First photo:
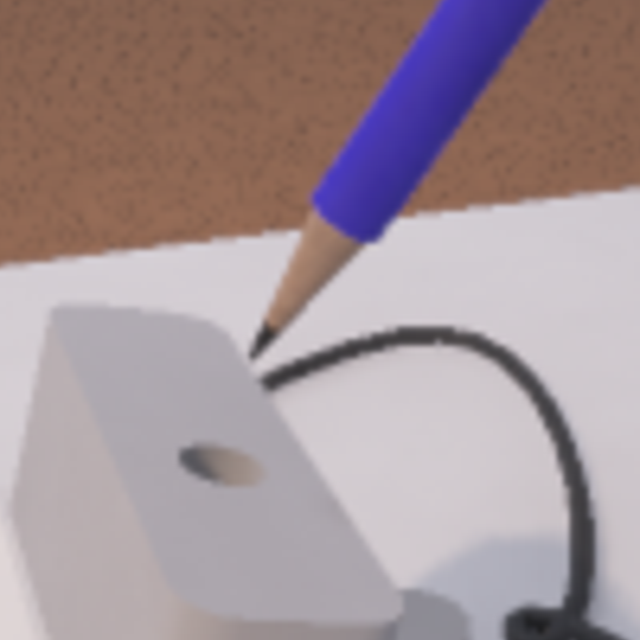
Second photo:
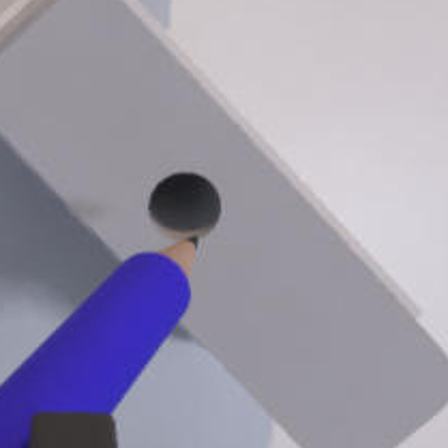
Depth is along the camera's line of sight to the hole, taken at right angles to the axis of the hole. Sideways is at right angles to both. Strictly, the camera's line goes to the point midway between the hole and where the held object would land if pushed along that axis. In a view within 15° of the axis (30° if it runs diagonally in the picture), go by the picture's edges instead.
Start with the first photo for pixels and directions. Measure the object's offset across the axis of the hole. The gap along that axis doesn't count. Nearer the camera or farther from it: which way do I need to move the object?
Nearer the camera.
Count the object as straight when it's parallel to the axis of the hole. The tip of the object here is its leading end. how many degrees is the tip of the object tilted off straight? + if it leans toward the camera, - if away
-8.0°
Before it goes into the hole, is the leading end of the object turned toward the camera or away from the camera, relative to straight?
away
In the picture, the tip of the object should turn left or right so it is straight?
right
